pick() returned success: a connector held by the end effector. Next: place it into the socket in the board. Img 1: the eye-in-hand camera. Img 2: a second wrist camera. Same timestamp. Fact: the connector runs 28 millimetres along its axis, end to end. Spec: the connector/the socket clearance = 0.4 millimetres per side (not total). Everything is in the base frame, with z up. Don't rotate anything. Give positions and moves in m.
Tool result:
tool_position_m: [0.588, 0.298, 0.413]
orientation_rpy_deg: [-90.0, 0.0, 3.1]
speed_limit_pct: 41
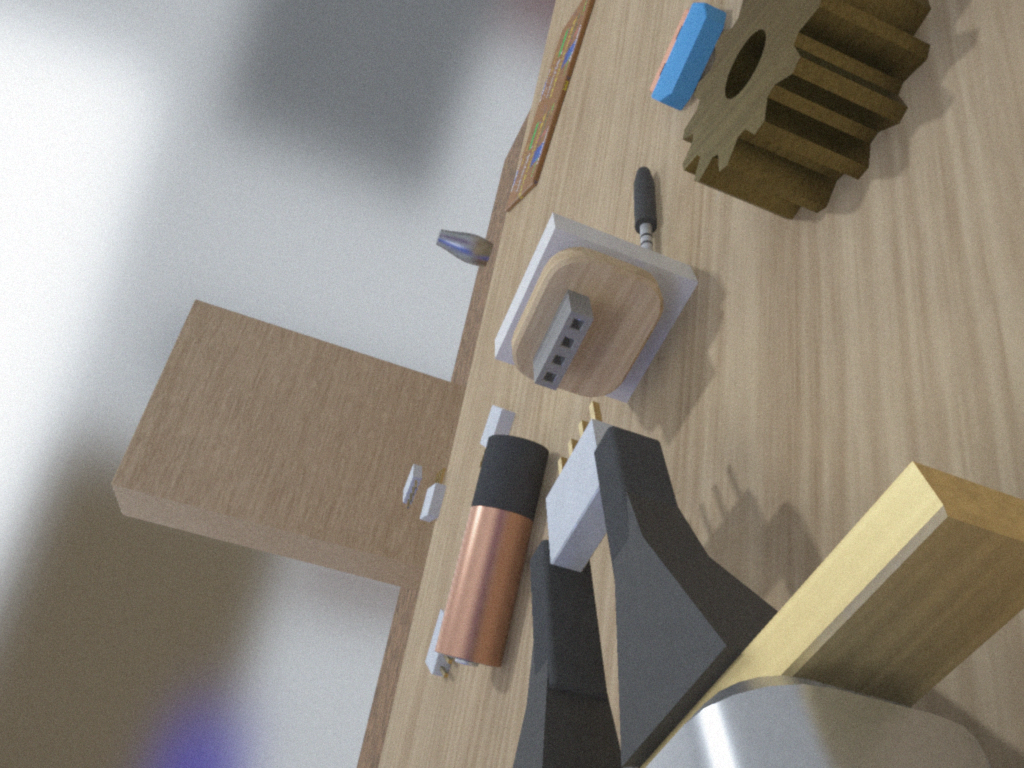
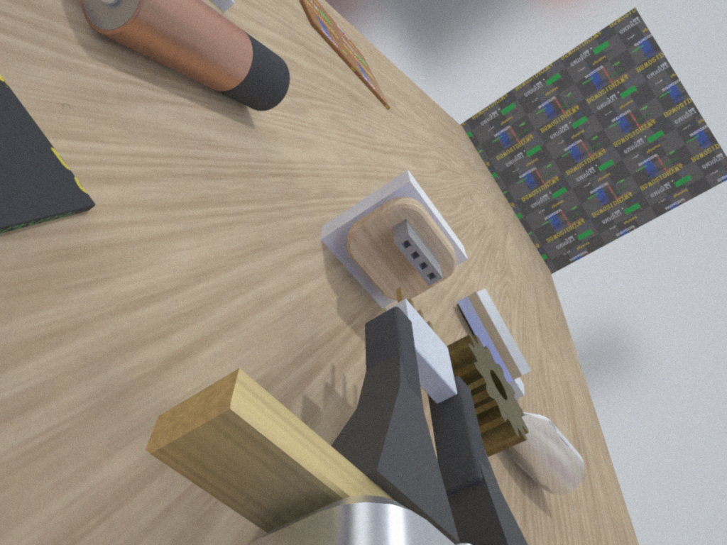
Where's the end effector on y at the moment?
0.298
